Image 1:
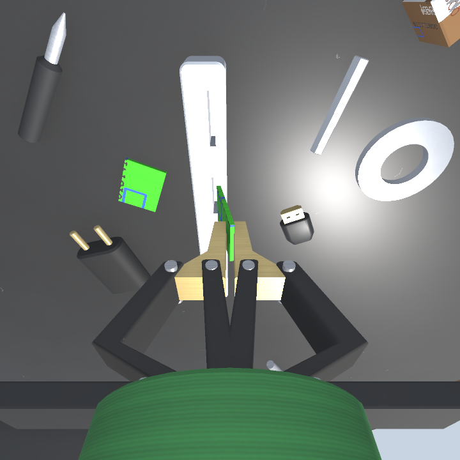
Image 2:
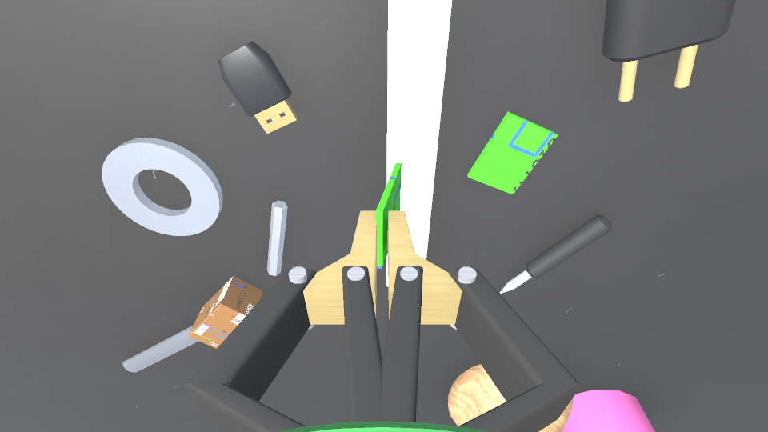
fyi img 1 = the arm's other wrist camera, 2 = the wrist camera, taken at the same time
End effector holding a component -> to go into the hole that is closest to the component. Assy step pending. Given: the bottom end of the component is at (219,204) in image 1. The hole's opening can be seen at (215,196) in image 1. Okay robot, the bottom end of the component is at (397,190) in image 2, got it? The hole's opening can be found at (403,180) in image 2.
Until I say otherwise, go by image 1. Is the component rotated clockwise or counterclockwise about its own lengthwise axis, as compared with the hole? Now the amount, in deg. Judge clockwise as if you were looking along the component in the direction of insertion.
0°
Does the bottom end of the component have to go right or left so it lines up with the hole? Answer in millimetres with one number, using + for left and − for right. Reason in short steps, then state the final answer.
Leading end at (219,204), hole at (215,196)
Gap along the axis ≈ 7.6 mm
Pushed straight in, it lands at (219,196)
Its miss has a component of 4.4 px right
Scale that way ≈ 1.74 px/mm
Offset = 4.4 / 1.74 = 2.5 mm
=> 2.5
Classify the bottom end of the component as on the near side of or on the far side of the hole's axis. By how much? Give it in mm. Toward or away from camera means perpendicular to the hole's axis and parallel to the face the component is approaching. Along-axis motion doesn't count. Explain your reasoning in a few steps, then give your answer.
Image 1: leading end at (219,204), hole at (215,196)
Image 2: leading end at (397,190), hole at (403,180)
Let g be the gap along the axis, d the offset away from image 1's camera, and s the offset to the right in image 1
s ≈ 2.5 mm
In image 1 it looks 4.0 mm out along the axis: 0.56 g + 0.83 d - 0.01 s = 4.0
In image 2 it looks 3.7 mm out along the axis: 0.52 g - 0.84 d - 0.17 s = 3.7
Solving: g = 7.5 mm, d = -0.2 mm
=> 0.2 mm to the near side
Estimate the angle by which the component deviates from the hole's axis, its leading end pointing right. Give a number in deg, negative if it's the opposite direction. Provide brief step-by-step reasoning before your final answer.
Leading end at (219,204)
30 mm back along its center line: (231,241)
If it were straight, that would be at (217,241)
The difference has a component of 14.0 px right
At about 2.14 px/mm, that's 14.0 / 2.14 = 6.5 mm
Its back end leans asin(6.5 / 30) = 13° that way, so its leading end points left
=> -13
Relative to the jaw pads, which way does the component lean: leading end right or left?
Left
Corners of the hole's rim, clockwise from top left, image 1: (211,177), (217,177), (218,213), (213,213)
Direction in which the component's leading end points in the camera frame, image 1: [-0.22, -0.66, 0.72]
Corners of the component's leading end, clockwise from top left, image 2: (396,162), (401,163), (399,215), (394,215)
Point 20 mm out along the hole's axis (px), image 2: (406,208)
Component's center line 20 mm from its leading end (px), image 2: (387,220)
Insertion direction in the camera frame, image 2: [0.00, -0.61, 0.79]
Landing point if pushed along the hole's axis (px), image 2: (397,180)
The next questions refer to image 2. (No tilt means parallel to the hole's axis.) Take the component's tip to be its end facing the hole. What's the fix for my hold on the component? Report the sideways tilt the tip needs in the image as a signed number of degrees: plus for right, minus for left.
-13°
